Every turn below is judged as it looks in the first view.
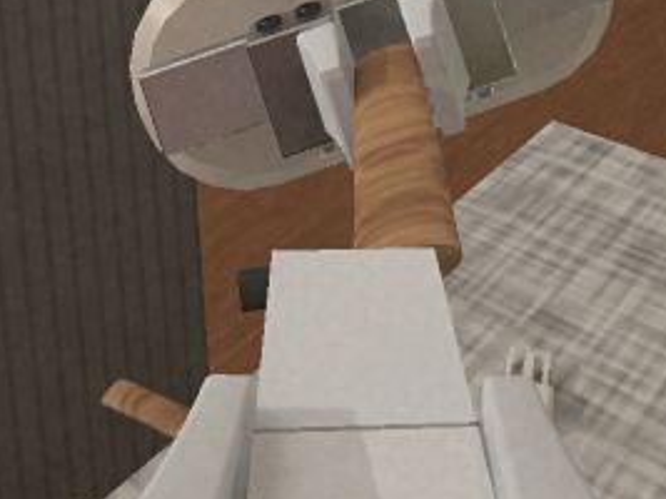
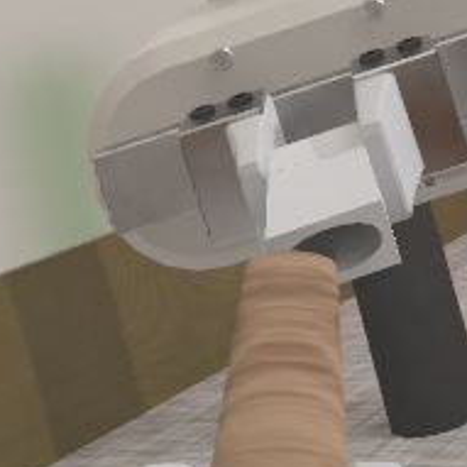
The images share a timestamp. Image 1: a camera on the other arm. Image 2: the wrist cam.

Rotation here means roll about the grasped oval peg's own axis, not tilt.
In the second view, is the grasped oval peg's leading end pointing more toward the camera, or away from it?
away
